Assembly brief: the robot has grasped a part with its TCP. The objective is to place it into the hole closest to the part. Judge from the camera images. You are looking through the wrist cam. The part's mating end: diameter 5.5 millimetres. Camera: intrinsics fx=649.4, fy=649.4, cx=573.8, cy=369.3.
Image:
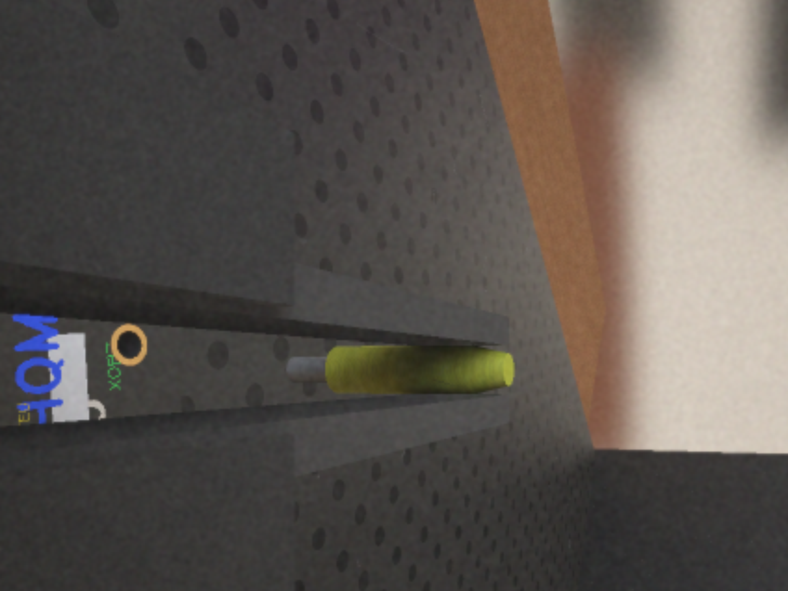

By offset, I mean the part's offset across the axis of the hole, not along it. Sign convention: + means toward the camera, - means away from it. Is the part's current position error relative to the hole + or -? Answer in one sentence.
The error is -.
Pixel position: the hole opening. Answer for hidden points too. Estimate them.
(129, 344)
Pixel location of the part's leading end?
(291, 369)
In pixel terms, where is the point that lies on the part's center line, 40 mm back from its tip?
(472, 369)
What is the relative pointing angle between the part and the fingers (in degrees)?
90°
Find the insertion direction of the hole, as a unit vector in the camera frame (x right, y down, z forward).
[-0.98, 0.00, 0.22]
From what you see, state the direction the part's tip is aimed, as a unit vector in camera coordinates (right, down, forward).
[-0.98, 0.00, 0.22]
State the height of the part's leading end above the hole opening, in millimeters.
37.3 mm
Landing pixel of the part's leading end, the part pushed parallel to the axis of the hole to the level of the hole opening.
(143, 369)
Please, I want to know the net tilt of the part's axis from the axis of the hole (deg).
0°
